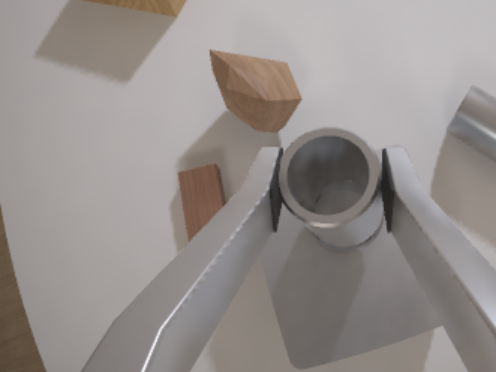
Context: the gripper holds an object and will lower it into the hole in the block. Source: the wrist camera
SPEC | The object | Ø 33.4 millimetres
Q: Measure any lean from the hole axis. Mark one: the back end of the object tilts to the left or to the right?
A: left
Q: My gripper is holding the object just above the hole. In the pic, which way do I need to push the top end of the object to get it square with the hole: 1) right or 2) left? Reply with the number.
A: 1
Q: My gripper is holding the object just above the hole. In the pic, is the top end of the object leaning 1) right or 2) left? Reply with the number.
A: 2
